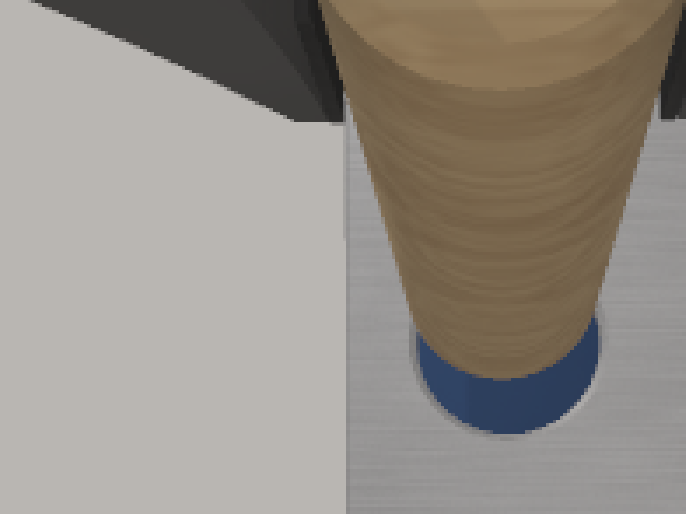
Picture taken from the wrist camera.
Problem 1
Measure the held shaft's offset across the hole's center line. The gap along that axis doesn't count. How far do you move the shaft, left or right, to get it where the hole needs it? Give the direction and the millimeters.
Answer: 1.0 mm right
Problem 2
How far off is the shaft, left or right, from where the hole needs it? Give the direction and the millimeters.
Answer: 1.0 mm left
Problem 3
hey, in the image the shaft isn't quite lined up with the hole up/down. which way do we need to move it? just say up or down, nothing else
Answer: up
